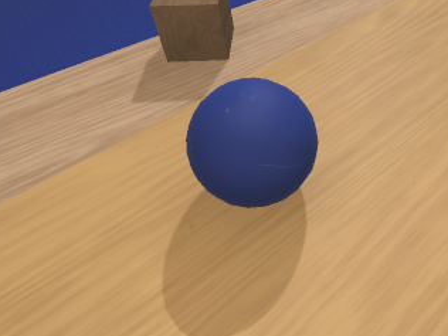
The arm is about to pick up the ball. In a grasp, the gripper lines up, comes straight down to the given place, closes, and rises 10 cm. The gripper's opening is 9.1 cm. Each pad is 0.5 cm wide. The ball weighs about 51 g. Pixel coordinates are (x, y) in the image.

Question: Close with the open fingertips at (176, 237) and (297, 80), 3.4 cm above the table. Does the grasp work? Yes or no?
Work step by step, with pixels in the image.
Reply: Way in: clear.
The fingers overlap it by 2.1 cm from their tips.
Width at the pads: 5.2 cm
Once gripped, the pads press on it about 10° from head-on.
Weight: about 51 g
Center of mass: (253, 142), 0.3 cm horizontally from the middle of where it's gripped
The pads can hold that.
Answer: Yes
